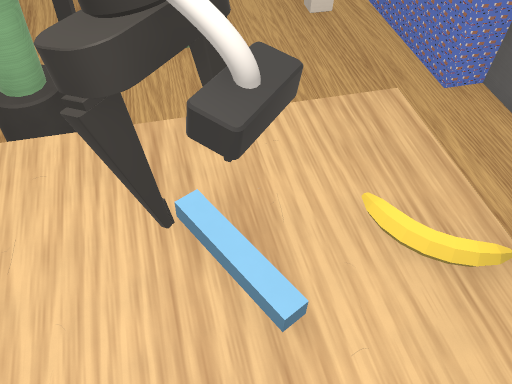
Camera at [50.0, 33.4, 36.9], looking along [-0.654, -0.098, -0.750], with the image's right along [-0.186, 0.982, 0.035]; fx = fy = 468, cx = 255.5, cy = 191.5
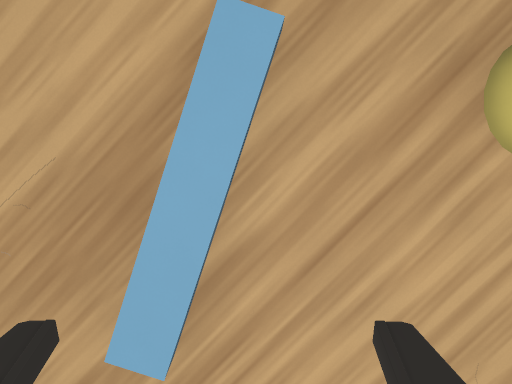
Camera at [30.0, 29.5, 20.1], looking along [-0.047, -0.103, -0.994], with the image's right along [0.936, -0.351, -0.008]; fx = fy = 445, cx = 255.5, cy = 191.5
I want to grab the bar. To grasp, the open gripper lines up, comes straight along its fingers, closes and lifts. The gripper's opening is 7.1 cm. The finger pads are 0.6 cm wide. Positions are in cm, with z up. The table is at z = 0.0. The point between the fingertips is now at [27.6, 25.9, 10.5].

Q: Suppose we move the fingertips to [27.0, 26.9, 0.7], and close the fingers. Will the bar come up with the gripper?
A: Yes

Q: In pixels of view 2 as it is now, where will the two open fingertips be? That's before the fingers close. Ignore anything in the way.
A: [135, 219] and [295, 219]

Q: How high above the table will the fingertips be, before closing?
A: 0.7 cm
